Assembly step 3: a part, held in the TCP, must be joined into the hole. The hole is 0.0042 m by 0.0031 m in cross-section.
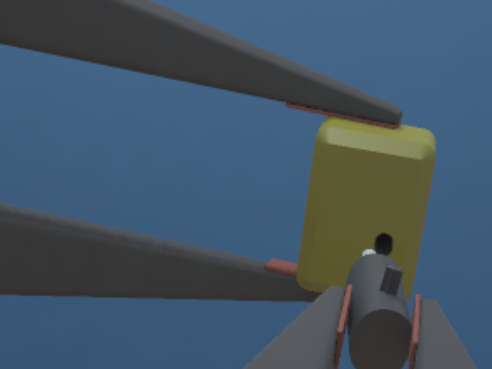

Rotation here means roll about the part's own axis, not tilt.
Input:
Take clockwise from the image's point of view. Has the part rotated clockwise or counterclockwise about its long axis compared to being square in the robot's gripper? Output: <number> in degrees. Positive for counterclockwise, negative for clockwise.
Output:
-8.7
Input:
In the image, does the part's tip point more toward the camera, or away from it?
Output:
Away
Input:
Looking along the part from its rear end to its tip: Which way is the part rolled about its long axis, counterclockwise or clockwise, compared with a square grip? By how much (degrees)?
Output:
Clockwise, 8.7°
